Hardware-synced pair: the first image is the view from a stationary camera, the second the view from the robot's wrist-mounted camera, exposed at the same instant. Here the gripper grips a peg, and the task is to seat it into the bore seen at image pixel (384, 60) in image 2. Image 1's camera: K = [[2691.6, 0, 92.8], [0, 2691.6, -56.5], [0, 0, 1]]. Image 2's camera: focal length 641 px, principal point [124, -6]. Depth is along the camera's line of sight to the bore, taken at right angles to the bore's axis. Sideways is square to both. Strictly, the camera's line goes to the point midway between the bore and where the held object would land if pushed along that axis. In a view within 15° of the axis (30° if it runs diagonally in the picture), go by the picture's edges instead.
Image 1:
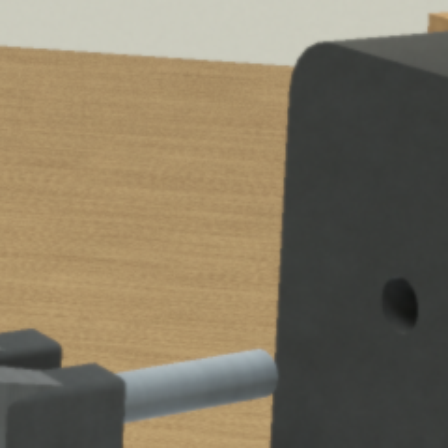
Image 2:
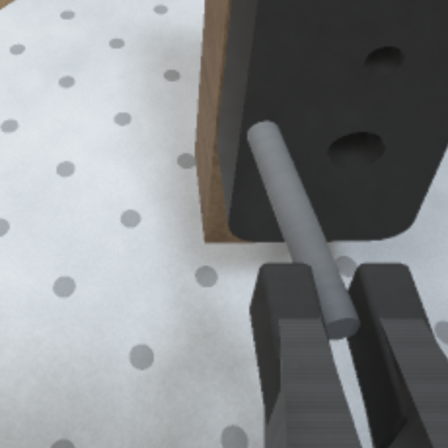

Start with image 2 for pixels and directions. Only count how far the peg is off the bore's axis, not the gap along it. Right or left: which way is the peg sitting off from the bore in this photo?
left
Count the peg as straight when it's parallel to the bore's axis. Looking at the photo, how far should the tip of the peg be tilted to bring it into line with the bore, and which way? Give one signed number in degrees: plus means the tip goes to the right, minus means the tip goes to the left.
7.2°
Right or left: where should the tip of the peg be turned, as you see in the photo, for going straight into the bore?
right
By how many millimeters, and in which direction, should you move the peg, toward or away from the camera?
5.5 mm toward the camera
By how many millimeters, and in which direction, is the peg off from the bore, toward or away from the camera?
5.5 mm away from the camera
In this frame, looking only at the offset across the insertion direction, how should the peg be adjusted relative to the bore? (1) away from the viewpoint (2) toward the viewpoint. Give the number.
2
